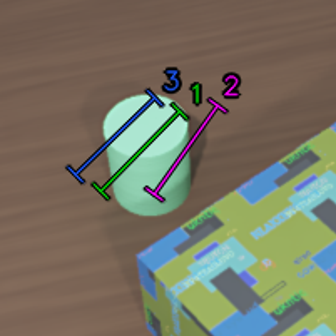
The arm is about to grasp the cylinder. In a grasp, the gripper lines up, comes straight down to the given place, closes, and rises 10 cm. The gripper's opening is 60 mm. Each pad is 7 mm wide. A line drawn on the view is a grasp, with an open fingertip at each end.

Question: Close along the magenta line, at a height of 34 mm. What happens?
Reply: It slips out as the fingers close.
